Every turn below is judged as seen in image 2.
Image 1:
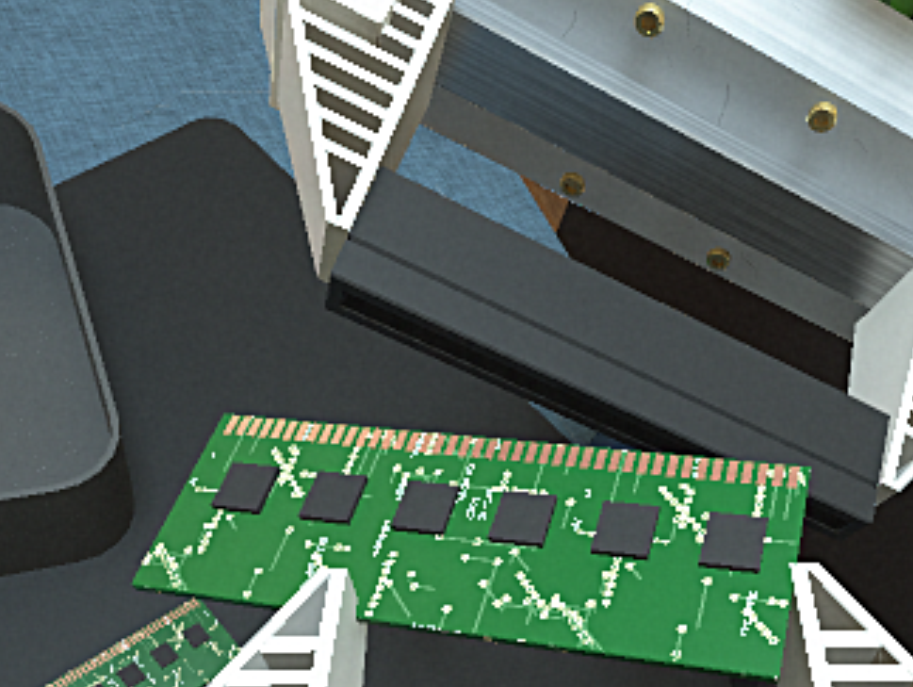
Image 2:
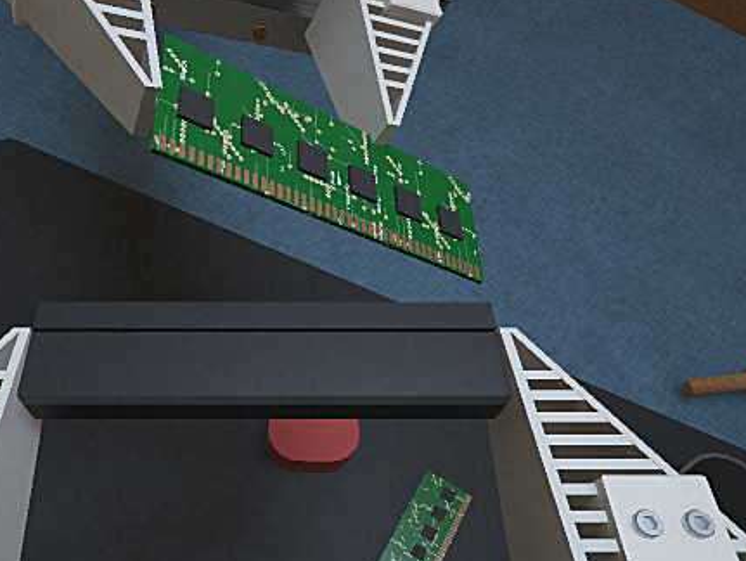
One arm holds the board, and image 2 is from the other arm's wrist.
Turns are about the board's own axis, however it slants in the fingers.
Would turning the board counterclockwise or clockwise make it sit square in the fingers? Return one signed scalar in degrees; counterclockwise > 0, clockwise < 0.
7
